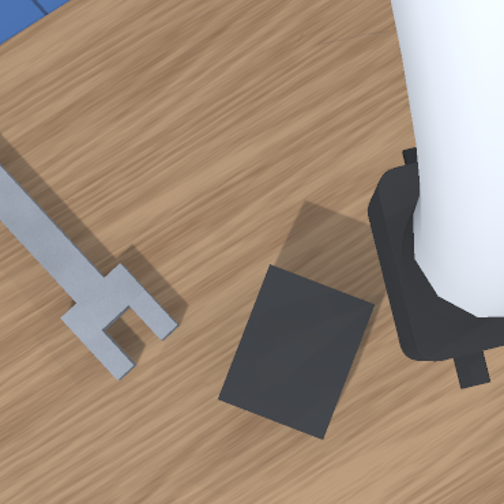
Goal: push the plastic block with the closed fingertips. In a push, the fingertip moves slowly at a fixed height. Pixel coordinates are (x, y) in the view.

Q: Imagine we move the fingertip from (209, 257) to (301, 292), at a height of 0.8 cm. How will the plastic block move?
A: It slides, and turns clockwise by about 30° (seen from above).
